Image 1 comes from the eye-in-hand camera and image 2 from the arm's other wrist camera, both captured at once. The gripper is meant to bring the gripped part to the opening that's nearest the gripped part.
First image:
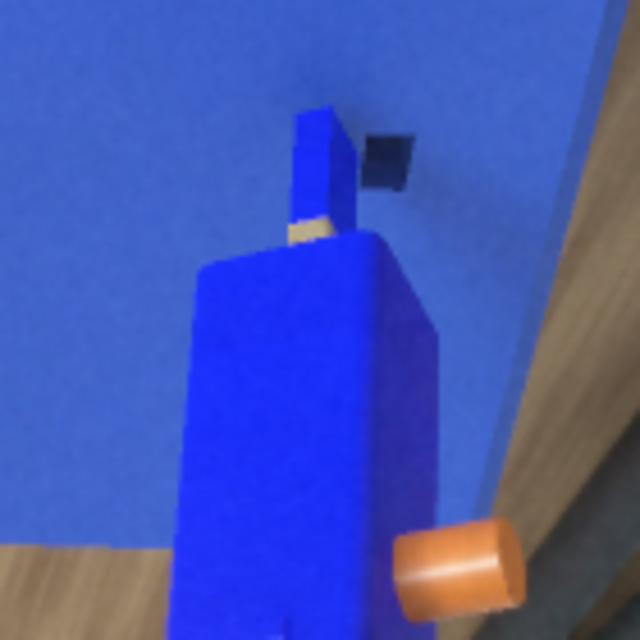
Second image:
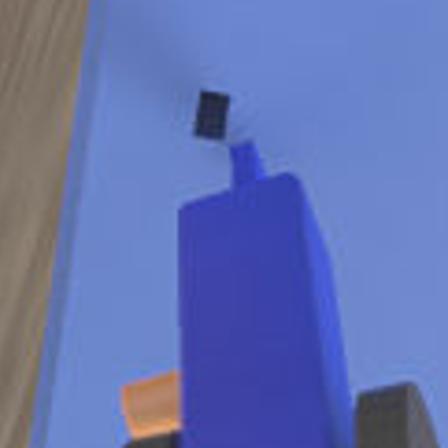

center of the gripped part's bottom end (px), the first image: [327, 132]
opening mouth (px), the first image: [386, 162]
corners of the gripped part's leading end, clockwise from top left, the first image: [295, 112], [331, 104], [358, 152], [322, 160]
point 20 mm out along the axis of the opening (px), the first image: [409, 490]
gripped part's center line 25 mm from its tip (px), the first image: [307, 557]
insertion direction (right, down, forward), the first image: [-0.03, -0.75, 0.67]
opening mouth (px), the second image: [212, 115]
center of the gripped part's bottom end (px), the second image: [248, 161]
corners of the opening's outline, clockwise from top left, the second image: [200, 89], [231, 94], [223, 141], [192, 136]
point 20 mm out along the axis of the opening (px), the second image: [197, 257]
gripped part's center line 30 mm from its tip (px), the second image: [268, 401]
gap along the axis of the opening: 0.0009 m
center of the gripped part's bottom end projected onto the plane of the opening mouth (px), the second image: [249, 155]
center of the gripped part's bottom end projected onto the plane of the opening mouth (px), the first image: [326, 119]

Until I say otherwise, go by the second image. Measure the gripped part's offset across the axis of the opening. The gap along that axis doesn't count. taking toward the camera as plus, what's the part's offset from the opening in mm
-3.2 mm

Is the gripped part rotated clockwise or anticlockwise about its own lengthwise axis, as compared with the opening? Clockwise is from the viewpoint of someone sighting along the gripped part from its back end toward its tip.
anticlockwise

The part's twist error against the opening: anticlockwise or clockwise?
The twist error is anticlockwise.

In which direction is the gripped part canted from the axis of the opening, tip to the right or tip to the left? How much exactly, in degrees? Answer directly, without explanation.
left, 4°

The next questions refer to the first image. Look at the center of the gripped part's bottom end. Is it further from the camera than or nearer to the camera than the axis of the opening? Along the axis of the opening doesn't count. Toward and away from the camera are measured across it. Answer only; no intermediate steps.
nearer

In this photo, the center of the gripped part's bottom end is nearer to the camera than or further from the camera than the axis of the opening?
nearer
